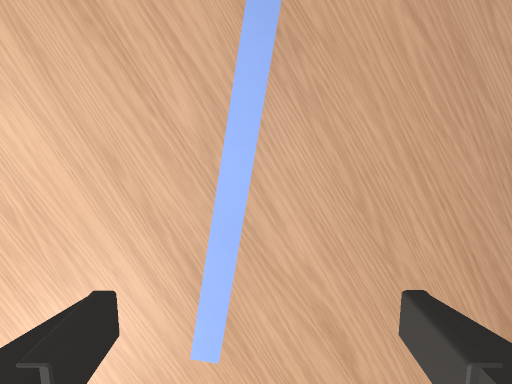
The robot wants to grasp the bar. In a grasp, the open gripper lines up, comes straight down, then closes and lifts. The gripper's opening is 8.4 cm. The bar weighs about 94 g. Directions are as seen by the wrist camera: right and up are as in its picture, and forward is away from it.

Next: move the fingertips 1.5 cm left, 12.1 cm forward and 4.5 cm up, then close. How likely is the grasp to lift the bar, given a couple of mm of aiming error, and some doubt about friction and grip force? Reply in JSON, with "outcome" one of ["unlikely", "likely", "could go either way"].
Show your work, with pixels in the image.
Open fingertips: (169, 178) and (298, 178)
Their height above the table: 0.4 cm
Way in: clear.
The fingers overlap it by 2.1 cm from their tips.
Width at the pads: 2.0 cm
Once gripped, the pads press on it about 10° from head-on.
Weight: about 94 g
Center of mass: (233, 192), 0.8 cm horizontally from the middle of where it's gripped
The pads can hold that.
Answer: {"outcome": "likely"}

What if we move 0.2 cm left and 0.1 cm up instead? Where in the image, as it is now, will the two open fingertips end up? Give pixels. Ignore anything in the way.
(110, 310) and (391, 310)

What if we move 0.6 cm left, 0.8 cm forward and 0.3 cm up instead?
(110, 296) and (370, 295)

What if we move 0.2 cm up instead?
(118, 308) and (399, 308)

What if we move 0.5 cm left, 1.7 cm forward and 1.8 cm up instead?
(122, 246) and (363, 245)

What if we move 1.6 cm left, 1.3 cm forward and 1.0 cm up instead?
(88, 271) and (336, 270)

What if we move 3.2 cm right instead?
(224, 313) and (505, 313)

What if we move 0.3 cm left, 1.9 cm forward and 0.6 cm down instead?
(132, 311) and (368, 311)
